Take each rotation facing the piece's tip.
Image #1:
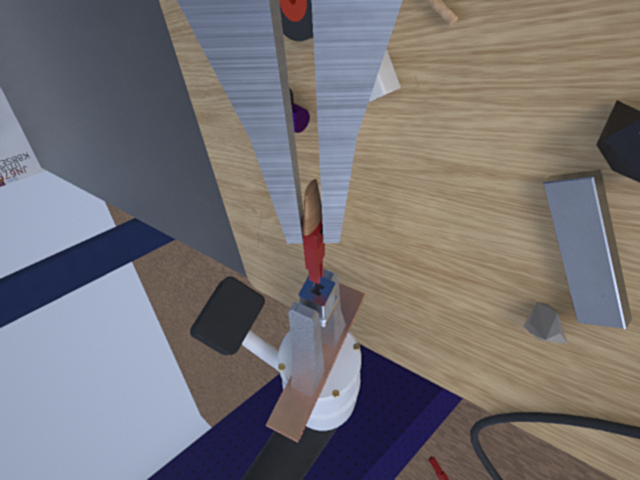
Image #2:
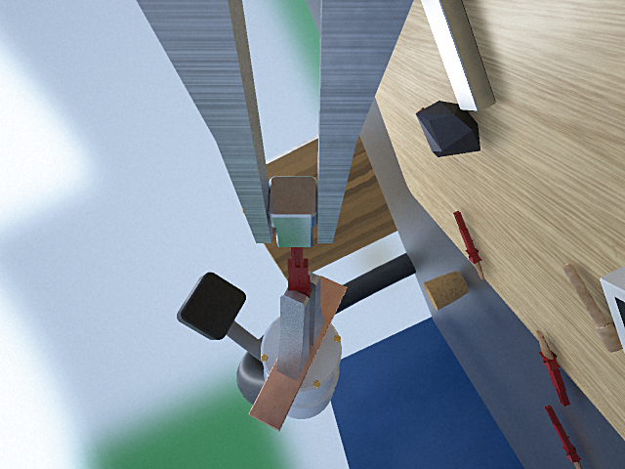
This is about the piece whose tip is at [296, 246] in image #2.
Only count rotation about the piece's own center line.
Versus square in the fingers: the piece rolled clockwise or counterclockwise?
counterclockwise

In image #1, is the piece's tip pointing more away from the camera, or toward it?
away
